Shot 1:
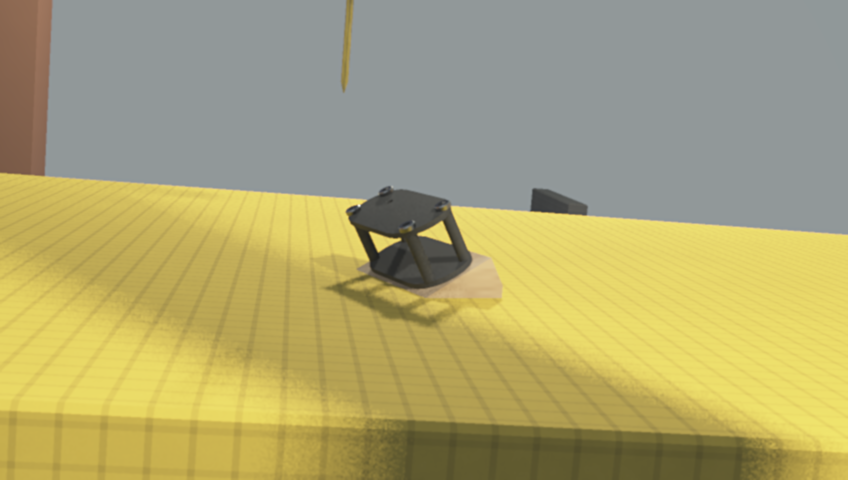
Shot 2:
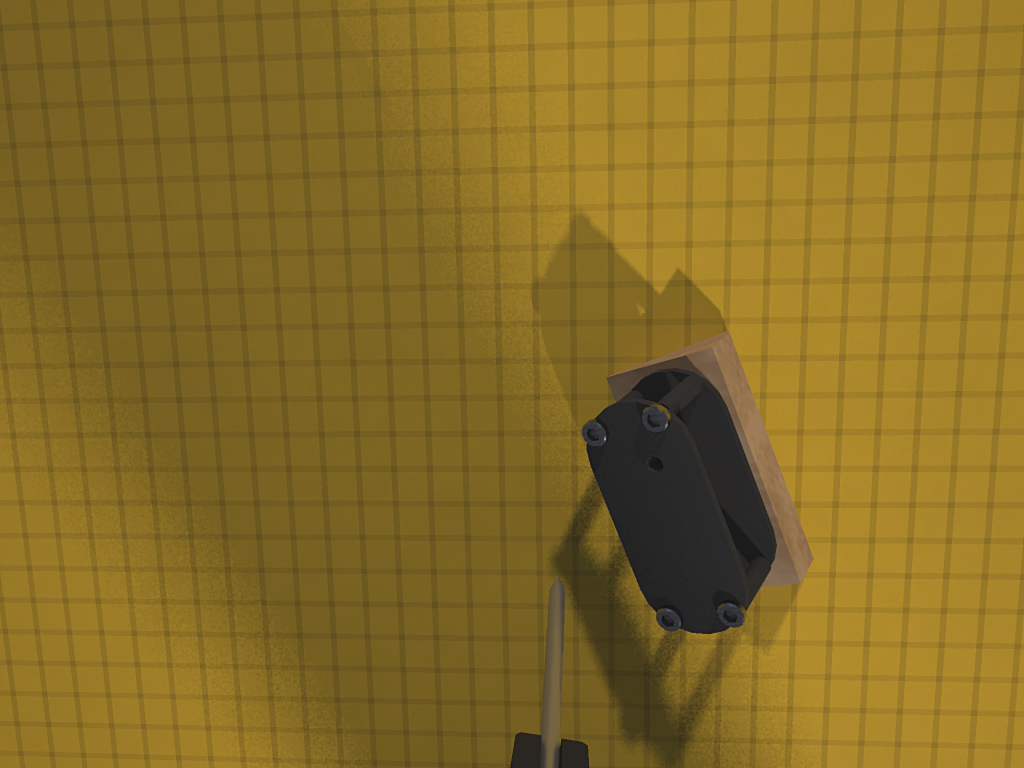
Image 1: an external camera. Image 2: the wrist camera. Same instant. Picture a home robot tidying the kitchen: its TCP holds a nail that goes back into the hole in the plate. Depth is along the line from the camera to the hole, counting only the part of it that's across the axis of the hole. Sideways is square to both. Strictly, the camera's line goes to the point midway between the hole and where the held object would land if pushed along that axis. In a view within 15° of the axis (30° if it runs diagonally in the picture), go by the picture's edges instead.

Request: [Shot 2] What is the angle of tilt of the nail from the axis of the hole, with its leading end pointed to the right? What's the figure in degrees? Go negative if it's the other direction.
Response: -22
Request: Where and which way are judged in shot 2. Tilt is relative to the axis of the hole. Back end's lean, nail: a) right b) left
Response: a
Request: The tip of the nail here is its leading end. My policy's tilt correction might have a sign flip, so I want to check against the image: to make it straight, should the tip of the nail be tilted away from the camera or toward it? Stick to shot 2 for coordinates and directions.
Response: The tip should be tilted toward the camera.
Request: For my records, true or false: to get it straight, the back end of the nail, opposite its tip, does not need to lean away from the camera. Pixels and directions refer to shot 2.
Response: False
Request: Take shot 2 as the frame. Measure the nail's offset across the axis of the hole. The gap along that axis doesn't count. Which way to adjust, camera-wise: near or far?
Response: Near.
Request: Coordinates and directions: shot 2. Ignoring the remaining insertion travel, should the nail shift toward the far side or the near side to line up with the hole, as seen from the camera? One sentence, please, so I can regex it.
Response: It should shift toward the near side.
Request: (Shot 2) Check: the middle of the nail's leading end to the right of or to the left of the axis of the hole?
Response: Right
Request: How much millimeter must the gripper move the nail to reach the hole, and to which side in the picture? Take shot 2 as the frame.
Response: 2.0 mm to the left
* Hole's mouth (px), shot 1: [388, 202]
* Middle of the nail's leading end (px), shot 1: [343, 92]
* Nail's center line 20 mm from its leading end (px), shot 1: [347, 42]
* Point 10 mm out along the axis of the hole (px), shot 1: [378, 180]
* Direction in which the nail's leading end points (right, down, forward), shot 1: [-0.09, 0.94, 0.34]
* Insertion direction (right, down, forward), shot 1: [0.37, 0.87, 0.34]
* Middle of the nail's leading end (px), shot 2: [557, 577]
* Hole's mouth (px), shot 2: [654, 464]
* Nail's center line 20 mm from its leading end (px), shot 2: [554, 646]
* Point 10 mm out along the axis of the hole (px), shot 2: [637, 482]
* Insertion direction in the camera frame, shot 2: [0.53, -0.33, 0.78]
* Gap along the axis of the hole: 49.4 mm
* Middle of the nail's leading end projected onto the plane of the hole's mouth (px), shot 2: [659, 471]
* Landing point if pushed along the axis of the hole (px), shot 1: [391, 202]
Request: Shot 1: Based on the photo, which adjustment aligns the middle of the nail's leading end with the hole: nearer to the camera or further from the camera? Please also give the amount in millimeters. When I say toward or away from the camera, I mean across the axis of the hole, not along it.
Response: 1.8 mm further
